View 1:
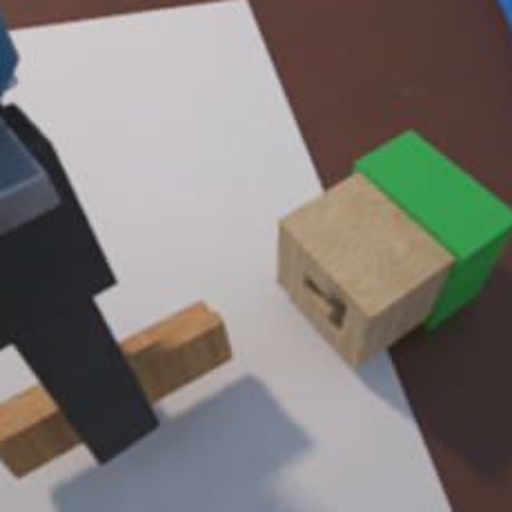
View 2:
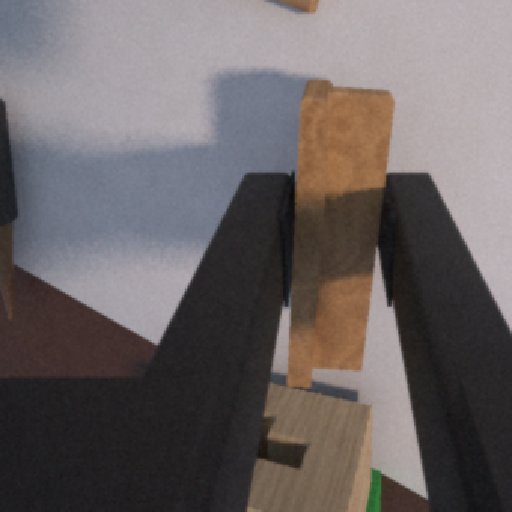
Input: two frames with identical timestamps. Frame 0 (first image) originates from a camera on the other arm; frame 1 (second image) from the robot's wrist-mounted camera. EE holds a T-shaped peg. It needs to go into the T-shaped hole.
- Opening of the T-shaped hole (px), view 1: [323, 300]
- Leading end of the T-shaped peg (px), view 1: [216, 322]
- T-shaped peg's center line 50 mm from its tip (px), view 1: [79, 395]
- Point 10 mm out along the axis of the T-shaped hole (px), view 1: [300, 315]
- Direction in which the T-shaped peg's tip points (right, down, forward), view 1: [0.85, -0.43, 0.31]
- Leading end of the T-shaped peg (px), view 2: [325, 361]
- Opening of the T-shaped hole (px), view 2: [272, 446]
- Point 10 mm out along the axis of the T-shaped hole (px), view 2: [270, 421]
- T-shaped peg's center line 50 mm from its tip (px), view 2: [339, 200]
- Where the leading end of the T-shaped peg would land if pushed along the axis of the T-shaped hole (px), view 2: [326, 451]
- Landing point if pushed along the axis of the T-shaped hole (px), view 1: [293, 273]
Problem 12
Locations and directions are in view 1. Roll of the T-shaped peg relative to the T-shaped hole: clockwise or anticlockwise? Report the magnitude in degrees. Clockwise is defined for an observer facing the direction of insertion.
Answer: Anticlockwise, 15°
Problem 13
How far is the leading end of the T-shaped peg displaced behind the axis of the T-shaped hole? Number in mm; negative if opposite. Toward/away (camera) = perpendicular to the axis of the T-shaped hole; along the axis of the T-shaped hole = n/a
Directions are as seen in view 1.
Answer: 9
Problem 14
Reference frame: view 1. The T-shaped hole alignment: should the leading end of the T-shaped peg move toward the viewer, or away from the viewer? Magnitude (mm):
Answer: Toward, 9 mm
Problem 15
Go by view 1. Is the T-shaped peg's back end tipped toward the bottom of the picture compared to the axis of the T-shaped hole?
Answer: No
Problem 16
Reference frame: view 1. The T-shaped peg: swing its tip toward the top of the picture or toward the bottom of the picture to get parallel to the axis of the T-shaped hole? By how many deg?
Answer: Up, 5°
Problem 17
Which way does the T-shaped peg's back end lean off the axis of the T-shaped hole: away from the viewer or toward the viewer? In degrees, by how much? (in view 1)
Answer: Away, 1°
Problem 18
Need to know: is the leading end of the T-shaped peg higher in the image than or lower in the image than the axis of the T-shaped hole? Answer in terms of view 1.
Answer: Higher
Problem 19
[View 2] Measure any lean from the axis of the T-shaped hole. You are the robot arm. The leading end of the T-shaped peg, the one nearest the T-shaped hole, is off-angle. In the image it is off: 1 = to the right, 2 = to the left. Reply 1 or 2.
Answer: 2
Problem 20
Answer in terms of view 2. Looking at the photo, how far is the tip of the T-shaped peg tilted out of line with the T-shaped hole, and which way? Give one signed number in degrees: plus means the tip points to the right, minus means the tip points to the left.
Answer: -4°
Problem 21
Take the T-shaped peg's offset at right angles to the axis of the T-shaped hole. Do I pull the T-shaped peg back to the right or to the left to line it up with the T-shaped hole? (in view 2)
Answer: left
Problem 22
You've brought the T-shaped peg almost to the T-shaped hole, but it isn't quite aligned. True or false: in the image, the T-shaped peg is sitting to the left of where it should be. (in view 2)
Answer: False
